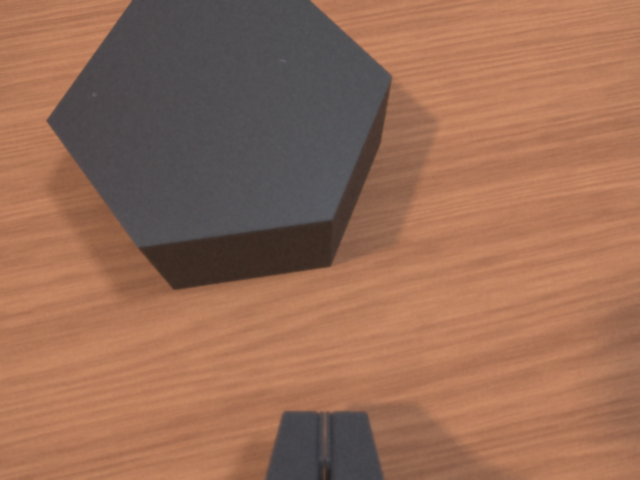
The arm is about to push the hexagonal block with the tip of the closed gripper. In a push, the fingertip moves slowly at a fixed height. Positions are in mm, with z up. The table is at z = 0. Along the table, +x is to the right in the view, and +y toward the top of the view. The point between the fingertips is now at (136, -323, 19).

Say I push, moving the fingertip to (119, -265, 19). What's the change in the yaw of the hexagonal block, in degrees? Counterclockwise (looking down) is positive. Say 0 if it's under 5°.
0

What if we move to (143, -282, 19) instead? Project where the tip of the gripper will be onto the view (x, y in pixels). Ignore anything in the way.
(355, 258)

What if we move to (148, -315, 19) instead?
(379, 406)
